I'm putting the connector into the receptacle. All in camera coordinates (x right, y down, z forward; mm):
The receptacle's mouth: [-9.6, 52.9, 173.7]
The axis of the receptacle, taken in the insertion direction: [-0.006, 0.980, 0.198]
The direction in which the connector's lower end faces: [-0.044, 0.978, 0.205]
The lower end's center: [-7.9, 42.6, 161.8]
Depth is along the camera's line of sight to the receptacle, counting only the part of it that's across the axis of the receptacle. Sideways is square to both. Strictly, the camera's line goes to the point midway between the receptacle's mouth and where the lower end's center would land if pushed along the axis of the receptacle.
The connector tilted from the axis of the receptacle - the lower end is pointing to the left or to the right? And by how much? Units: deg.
Left, 2°
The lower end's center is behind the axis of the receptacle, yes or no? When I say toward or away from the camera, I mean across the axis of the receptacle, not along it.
No
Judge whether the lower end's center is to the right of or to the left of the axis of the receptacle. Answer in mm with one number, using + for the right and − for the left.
1.0
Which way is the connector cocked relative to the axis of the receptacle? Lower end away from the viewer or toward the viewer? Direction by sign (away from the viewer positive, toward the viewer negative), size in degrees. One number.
1
